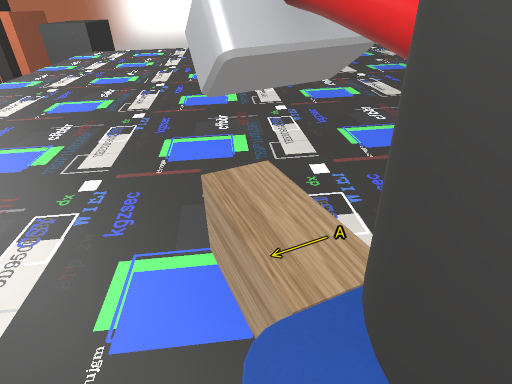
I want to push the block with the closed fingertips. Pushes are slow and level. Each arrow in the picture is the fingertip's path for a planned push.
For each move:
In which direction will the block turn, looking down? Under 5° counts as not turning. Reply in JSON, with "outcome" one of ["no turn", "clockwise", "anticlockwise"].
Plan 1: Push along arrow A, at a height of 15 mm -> {"outcome": "anticlockwise"}
